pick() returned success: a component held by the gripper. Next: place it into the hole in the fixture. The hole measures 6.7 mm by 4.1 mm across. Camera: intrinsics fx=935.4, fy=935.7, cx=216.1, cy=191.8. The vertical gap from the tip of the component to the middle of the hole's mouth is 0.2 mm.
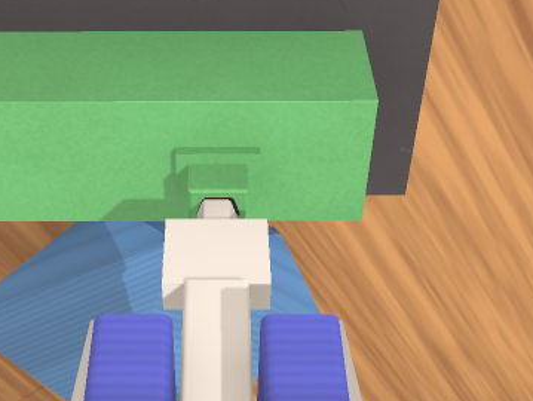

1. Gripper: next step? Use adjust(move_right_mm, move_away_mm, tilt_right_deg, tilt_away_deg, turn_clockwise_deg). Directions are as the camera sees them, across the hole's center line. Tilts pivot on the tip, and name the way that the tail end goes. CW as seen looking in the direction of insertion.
adjust(0.3, 0.0, 0, 0, 0)
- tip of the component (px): (216, 207)
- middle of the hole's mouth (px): (218, 207)
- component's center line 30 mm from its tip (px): (216, 362)
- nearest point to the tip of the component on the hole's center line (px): (218, 207)
